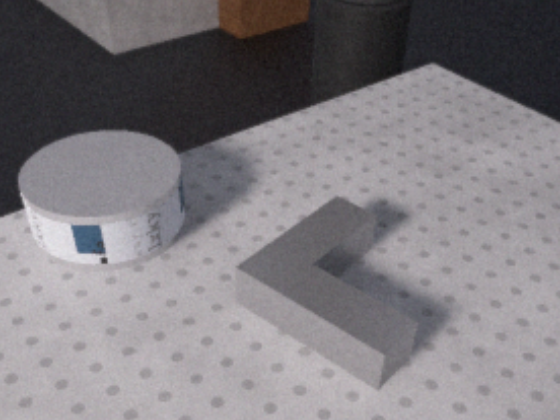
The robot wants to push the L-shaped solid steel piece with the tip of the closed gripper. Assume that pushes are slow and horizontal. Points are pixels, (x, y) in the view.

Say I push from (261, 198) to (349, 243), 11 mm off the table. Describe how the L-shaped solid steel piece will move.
It slides, and turns clockwise by about 20° (seen from above).
